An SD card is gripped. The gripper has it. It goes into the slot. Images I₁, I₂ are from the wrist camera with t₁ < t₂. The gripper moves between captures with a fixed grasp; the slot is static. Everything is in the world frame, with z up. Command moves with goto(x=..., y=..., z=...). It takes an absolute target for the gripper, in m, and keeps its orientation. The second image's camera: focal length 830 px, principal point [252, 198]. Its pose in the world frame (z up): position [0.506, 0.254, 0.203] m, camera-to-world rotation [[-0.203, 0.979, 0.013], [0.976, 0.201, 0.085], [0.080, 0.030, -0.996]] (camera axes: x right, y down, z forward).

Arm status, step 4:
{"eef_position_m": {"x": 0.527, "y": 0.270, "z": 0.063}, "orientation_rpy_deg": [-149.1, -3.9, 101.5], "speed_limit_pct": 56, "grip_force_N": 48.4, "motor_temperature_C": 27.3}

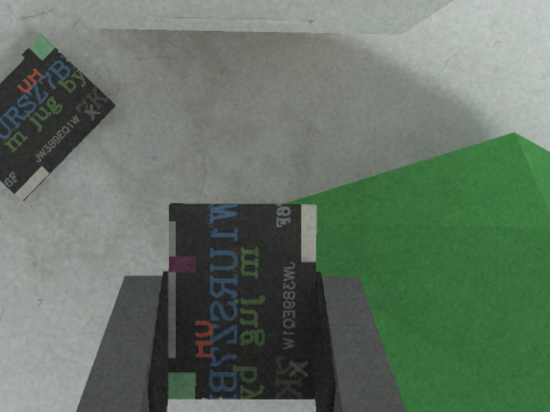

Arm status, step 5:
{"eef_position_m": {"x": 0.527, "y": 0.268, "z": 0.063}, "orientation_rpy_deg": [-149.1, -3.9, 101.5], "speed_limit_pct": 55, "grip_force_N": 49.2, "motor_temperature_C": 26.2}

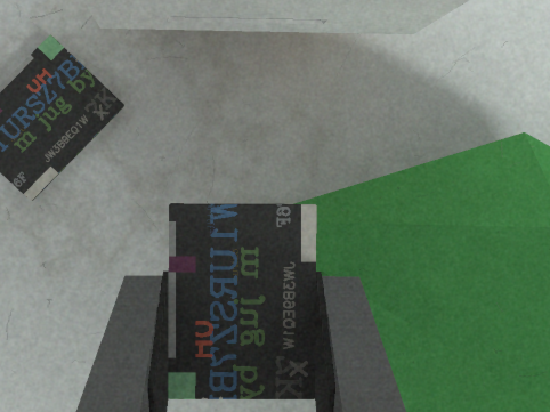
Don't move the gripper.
goto(x=0.527, y=0.268, z=0.063)

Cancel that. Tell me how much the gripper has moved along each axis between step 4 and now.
{"x": 0.000, "y": -0.002, "z": 0.000}

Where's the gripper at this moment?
{"x": 0.527, "y": 0.268, "z": 0.063}
